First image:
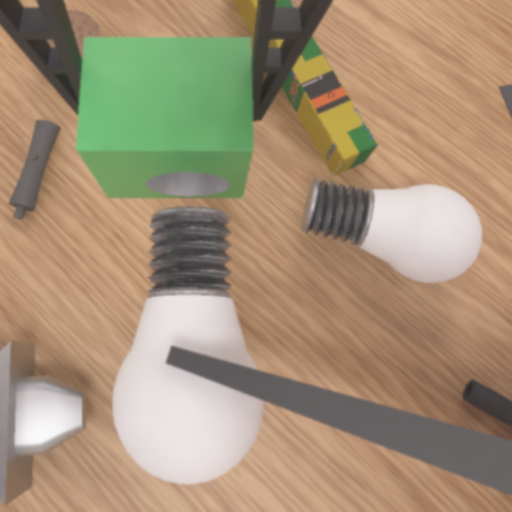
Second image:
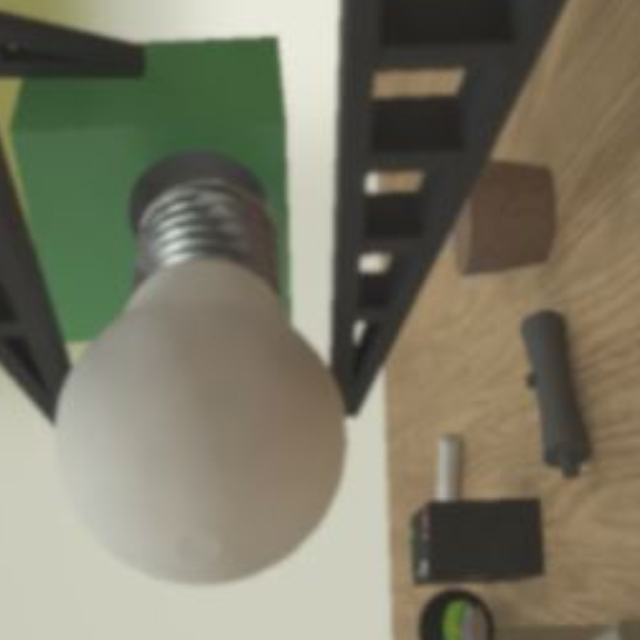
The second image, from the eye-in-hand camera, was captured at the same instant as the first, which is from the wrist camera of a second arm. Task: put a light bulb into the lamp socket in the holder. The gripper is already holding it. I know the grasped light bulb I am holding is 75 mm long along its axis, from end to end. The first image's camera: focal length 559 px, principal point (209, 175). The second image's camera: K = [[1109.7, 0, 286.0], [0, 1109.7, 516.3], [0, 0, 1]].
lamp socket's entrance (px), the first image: (188, 185)
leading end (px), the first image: (190, 216)
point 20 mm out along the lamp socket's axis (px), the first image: (187, 247)
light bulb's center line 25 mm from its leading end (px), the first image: (189, 296)
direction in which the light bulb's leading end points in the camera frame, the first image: [0.00, -0.95, 0.32]
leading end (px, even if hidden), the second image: (209, 239)
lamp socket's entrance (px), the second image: (199, 215)
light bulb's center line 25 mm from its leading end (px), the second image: (206, 323)
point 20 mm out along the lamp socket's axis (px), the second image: (198, 277)
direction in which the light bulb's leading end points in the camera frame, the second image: [-0.03, -0.73, 0.69]
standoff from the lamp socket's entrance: 10 mm
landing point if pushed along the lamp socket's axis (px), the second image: (209, 210)
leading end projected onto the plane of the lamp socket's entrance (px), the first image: (190, 186)
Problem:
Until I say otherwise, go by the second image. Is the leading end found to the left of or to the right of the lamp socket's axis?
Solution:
right
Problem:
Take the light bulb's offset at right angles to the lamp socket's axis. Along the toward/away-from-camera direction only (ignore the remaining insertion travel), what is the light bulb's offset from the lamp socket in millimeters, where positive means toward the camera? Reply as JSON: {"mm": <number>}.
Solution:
{"mm": 1}
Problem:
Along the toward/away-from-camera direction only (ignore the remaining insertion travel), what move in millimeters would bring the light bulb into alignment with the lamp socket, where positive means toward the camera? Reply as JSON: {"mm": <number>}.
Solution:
{"mm": -1}
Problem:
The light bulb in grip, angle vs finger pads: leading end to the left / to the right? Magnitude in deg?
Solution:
0°
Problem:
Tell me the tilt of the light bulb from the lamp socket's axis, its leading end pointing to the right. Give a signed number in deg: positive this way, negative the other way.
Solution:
1
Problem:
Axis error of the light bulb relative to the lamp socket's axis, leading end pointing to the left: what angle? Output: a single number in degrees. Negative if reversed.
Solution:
-1
